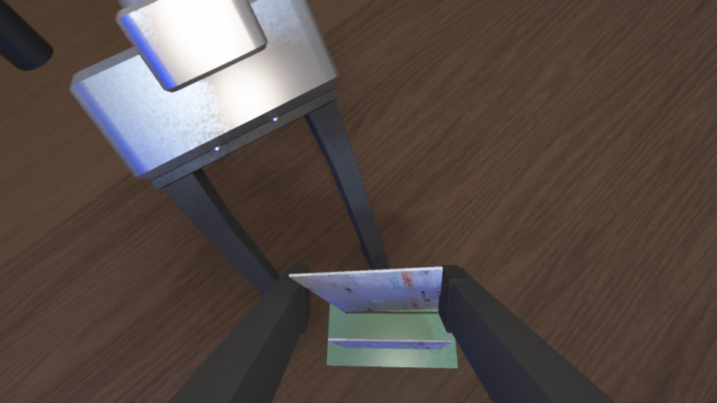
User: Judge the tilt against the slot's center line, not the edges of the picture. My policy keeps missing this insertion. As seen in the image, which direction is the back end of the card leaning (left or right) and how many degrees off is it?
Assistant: Left, 5 degrees
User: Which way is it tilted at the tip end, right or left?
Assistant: right
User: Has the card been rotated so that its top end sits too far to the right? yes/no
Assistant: no
